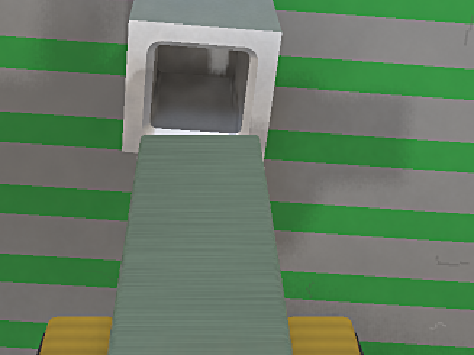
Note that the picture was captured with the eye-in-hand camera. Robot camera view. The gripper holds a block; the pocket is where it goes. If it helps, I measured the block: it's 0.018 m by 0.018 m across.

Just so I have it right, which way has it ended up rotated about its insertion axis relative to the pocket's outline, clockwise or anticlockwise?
Anticlockwise
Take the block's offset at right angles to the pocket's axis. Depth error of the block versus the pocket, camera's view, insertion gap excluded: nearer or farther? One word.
nearer
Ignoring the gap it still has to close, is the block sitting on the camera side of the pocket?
Yes
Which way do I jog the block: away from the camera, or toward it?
away
